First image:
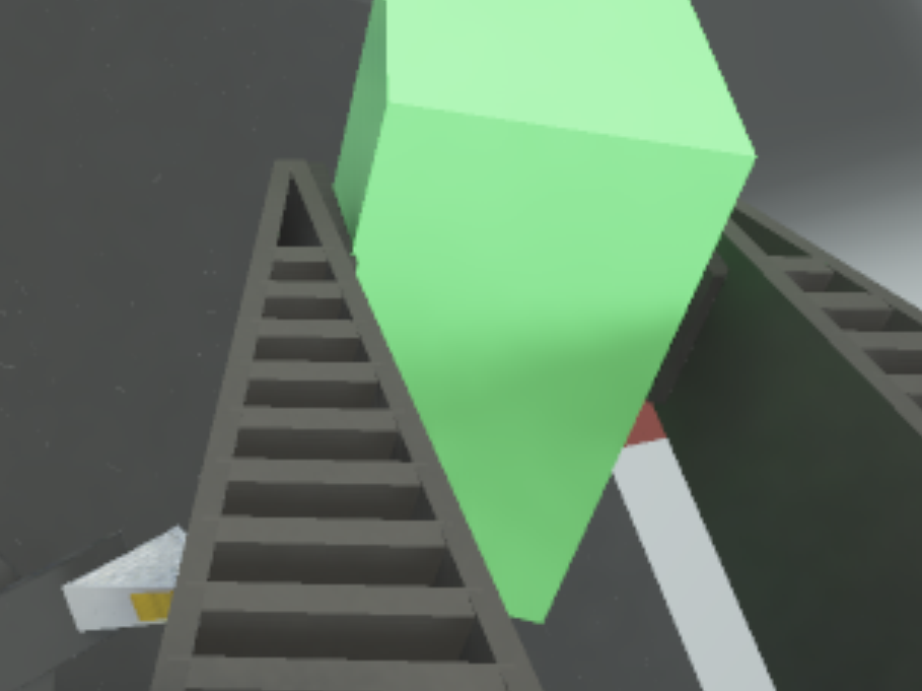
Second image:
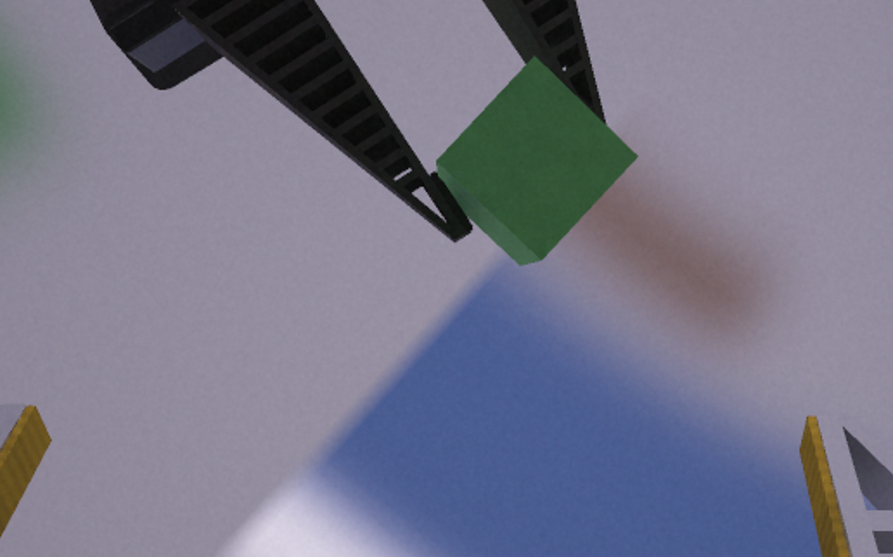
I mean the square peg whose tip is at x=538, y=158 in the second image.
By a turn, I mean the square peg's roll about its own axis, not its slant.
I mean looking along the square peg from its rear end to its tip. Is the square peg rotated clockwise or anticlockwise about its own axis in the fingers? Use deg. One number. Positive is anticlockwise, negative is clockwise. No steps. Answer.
-14
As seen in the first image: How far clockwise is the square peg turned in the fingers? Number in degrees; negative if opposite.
14
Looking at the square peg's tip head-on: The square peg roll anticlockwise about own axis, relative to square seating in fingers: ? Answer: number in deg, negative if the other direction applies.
14
